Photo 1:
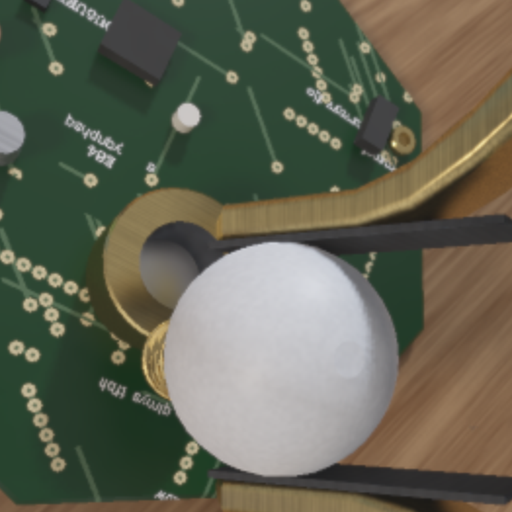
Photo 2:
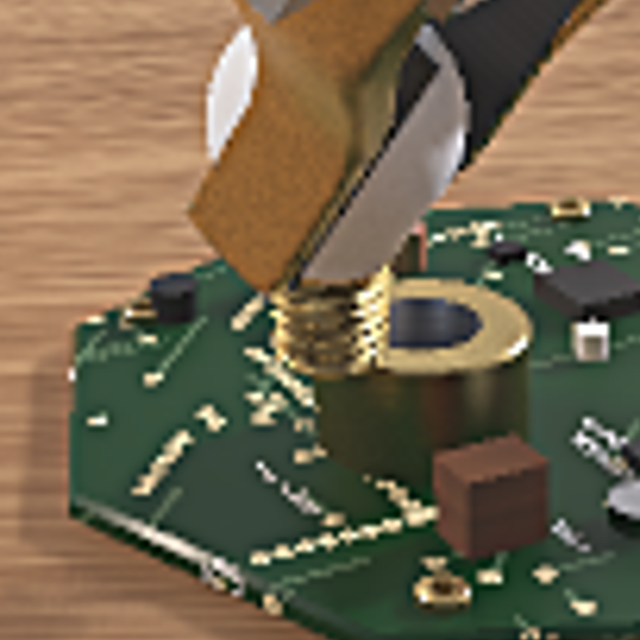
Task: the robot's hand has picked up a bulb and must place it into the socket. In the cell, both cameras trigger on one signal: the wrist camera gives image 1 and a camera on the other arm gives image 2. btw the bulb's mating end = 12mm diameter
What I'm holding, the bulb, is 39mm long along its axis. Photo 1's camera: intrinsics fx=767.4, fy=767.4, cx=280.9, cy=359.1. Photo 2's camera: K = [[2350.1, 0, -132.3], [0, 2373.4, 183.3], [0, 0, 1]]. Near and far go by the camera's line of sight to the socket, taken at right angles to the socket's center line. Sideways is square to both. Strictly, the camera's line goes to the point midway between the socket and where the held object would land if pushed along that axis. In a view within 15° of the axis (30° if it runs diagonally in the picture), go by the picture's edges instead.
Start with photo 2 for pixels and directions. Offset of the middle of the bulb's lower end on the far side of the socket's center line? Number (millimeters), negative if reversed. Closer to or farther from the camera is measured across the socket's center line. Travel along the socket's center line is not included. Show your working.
Photo 2: leading end at [330, 349], socket at [420, 323]
Photo 1: leading end at [180, 359], socket at [184, 266]
Let g be the gap along the axis, d the offset away from photo 2's camera, and s the offset to the right in photo 2
s ≈ -9.4 mm
In photo 2 it looks -2.6 mm out along the axis: 0.9 g + 0.44 d + 0.01 s = -2.6
In photo 1 it looks 10.8 mm across the axis (down is positive): -0.99 d - 0.1 s = 10.8
Solving: g = 2.1 mm, d = -10.0 mm
Answer: -10.0
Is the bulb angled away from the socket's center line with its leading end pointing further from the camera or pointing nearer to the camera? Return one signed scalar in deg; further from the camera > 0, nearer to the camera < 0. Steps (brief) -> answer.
Leading end at [330, 349]
10 mm back along its center line: [332, 266]
If it were straight, that would be at [327, 261]
The difference has a component of 5.0 px nearer to the camera
At about 4.09 px/mm, that's 5.0 / 4.09 = 1.2 mm
Its rear end leans asin(1.2 / 10) = 7° that way, so its leading end points further from the camera
Answer: 7
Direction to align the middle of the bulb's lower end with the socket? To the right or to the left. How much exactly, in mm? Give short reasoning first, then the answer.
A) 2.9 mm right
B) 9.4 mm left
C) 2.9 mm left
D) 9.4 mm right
Leading end at [330, 349], socket at [420, 323]
Gap along the axis ≈ 2.0 mm
Pushed straight in, it lands at [331, 366]
Its miss has a component of 90.2 px to the left
Scale that way ≈ 9.63 px/mm
Offset = 90.2 / 9.63 = 9.4 mm
Answer: D
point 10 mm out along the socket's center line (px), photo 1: [207, 252]
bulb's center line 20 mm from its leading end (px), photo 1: [250, 359]
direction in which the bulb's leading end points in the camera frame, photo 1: [-0.52, 0.00, 0.86]
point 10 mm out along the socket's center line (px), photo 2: [418, 237]
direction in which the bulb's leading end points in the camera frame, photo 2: [0.08, 0.87, 0.49]
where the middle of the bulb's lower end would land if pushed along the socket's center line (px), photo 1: [176, 360]
